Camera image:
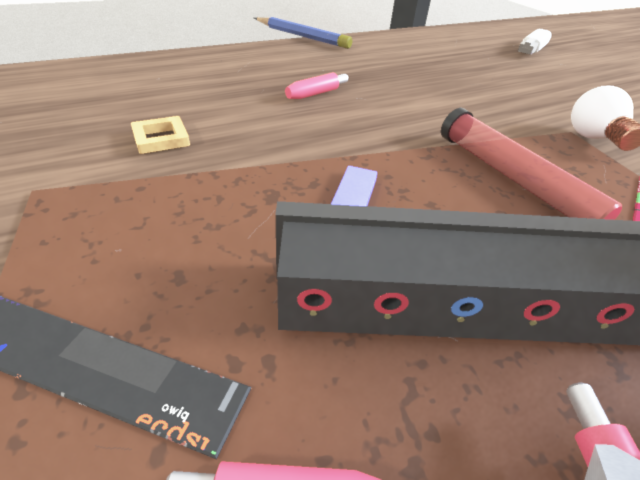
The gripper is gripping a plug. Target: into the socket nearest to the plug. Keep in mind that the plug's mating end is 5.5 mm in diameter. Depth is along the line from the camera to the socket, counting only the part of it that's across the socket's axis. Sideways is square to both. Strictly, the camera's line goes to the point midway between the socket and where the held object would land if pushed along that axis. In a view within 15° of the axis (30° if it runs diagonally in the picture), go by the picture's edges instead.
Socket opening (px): (541, 310)
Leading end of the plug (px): (576, 386)
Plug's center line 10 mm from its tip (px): (597, 428)
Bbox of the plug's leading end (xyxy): [568, 382, 585, 390]
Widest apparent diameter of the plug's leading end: 18 px
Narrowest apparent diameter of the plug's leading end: 7 px
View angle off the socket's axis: 58 degrees
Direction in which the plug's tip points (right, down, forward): [0.01, -0.68, 0.73]
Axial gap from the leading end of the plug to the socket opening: 22.6 mm
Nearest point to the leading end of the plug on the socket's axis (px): (579, 386)
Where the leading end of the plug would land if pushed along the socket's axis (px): (539, 310)

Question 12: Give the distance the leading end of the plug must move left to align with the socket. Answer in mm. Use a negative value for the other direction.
-0.5
